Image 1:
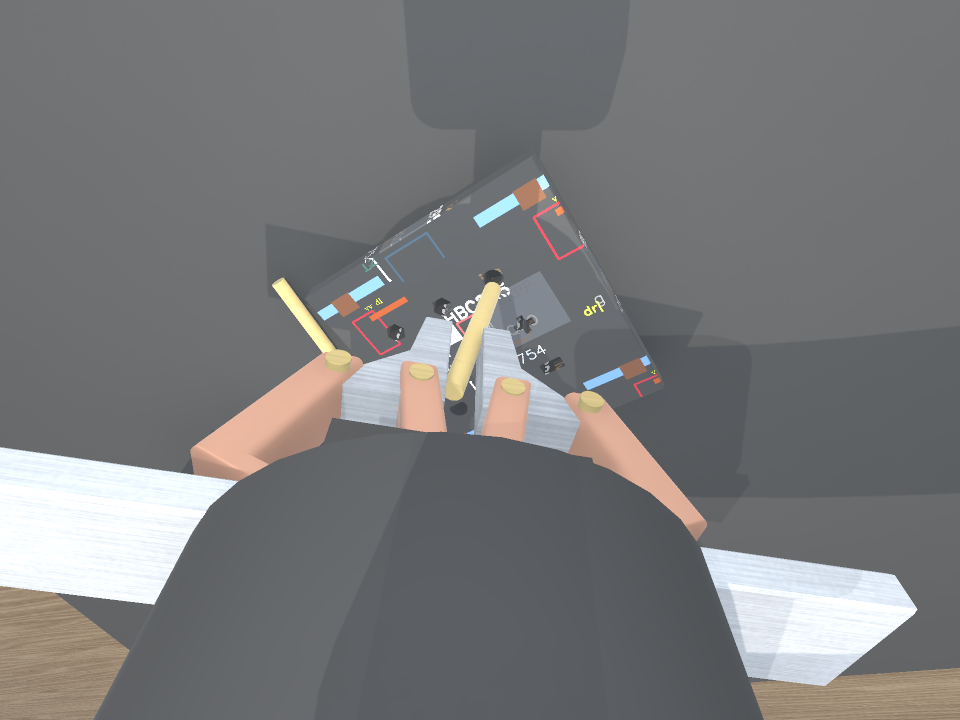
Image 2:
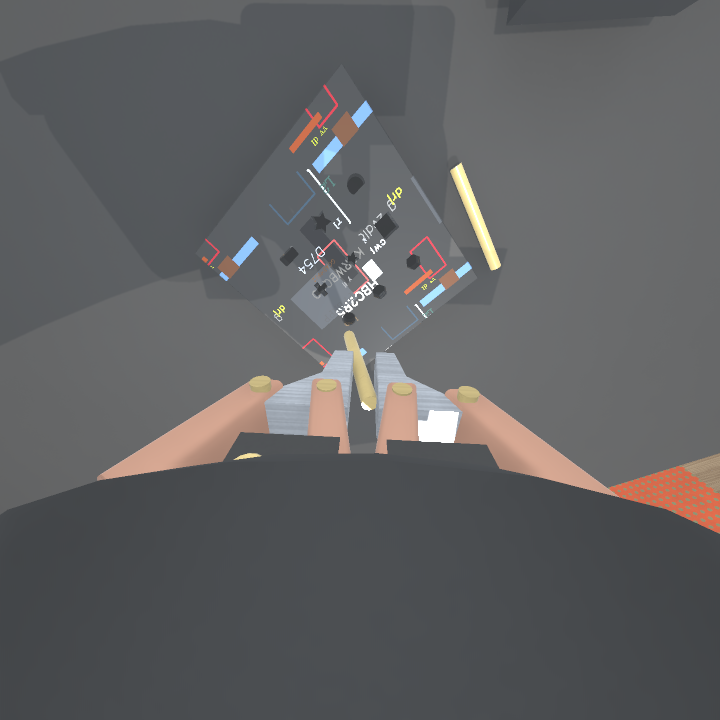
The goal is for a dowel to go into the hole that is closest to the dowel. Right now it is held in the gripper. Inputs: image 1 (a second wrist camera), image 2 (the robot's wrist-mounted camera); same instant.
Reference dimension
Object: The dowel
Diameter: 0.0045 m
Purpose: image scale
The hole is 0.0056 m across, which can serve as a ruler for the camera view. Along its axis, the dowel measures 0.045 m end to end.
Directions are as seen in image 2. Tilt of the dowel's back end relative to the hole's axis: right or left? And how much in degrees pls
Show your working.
Tip at (349,335)
30 mm back along its center line: (360,373)
If it were straight, that would be at (349,373)
The difference has a component of 11.6 px right
At about 3.23 px/mm, that's 11.6 / 3.23 = 3.6 mm
Its back end leans asin(3.6 / 30) = 7° that way, so its tip points left
So: Right, 7°
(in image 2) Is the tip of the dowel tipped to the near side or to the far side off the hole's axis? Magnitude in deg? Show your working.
Tip at (349,335)
30 mm back along its center line: (360,373)
If it were straight, that would be at (349,373)
The difference has a component of 0.3 px to the near side
At about 2.76 px/mm, that's 0.3 / 2.76 = 0.1 mm
Its back end leans asin(0.1 / 30) = 0° that way
So: 0°
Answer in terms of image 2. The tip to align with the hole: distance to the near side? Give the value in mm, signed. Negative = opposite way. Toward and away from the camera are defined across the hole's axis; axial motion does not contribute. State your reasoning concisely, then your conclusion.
Image 2: tip at (349,335), hole at (349,318)
Image 1: tip at (492,289), hole at (493,279)
Let g be the gap along the axis, d the offset away from image 2's camera, and s the offset to the right in image 2
s ≈ 0.0 mm
In image 2 it looks 6.9 mm out along the axis: 0.33 g + 0.94 d = 6.9
In image 1 it looks 2.6 mm out along the axis: 0.45 g - 0.89 d - 0.07 s = 2.6
Solving: g = 12.0 mm, d = 3.1 mm
So: 3.1
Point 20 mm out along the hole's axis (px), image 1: (488,314)
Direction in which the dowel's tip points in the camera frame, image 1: [0.21, -0.55, 0.81]
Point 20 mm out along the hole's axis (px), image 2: (349,336)
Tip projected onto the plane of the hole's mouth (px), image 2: (349,325)
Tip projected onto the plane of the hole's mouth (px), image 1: (495,269)
